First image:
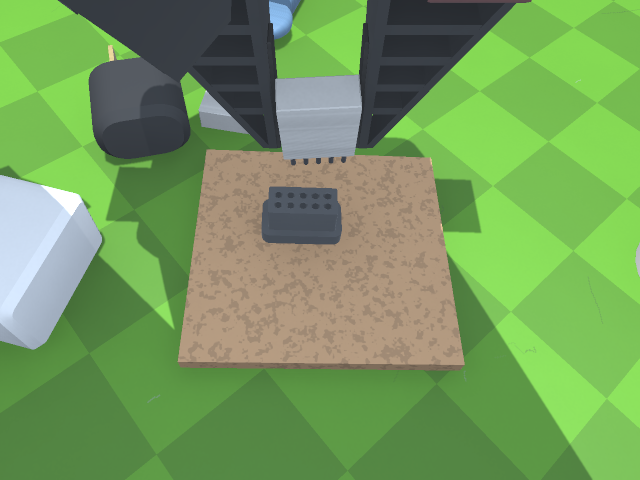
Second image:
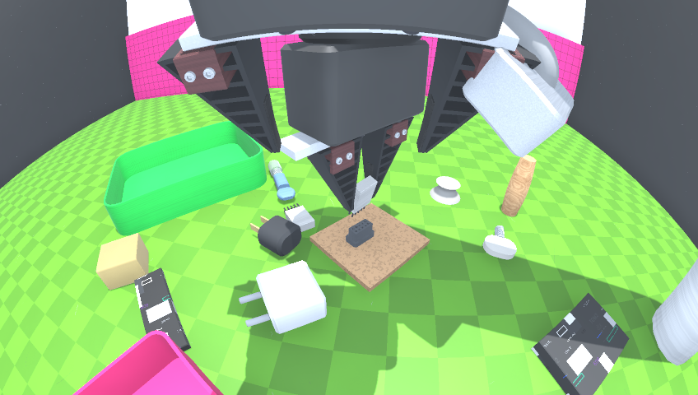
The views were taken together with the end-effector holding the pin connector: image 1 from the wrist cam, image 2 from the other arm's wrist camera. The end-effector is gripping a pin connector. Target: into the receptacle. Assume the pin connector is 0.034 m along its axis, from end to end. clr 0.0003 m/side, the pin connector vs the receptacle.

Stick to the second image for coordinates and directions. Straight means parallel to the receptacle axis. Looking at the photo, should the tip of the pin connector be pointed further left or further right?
It should be pointed further right.
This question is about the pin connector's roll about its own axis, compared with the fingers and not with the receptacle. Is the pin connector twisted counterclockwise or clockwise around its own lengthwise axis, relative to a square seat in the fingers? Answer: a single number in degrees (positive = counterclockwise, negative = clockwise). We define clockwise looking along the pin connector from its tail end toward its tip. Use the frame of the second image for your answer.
3
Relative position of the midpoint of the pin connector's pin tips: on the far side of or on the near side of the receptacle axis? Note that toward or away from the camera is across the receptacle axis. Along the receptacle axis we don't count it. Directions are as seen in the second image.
far side
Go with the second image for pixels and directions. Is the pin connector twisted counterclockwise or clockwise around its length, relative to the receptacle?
counterclockwise
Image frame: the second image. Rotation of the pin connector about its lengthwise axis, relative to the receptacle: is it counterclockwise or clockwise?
counterclockwise
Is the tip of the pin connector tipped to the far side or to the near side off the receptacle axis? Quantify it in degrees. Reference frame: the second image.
15° to the far side
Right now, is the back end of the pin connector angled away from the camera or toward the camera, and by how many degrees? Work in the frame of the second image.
Toward the camera, 15 degrees
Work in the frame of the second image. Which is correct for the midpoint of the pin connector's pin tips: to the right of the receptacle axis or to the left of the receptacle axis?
left
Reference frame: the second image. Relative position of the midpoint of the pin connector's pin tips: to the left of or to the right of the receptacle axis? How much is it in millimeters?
4.3 mm left
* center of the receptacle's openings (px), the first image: [303, 200]
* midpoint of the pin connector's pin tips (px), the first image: [318, 156]
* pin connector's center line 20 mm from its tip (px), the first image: [318, 122]
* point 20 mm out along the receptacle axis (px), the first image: [306, 153]
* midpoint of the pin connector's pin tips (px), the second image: [356, 211]
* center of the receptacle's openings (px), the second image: [360, 226]
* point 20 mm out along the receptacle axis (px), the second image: [362, 206]
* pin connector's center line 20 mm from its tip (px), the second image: [361, 195]
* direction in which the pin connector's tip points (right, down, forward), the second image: [-0.17, 0.63, 0.76]
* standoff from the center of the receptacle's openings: 8.1 mm
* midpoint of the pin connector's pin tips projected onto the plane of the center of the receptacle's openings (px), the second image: [356, 218]
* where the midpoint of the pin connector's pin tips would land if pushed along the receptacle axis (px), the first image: [316, 174]
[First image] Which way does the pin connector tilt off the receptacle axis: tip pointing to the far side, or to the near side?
far side
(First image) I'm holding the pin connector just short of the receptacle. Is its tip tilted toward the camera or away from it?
Away from the camera.
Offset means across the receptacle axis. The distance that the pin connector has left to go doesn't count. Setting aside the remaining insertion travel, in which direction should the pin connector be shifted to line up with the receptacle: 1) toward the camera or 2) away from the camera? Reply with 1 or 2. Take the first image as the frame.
1
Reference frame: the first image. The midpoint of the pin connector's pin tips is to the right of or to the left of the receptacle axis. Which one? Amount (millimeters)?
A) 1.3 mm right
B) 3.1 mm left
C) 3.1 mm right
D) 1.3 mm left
C
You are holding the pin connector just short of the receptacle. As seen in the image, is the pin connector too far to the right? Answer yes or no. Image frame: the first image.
Yes
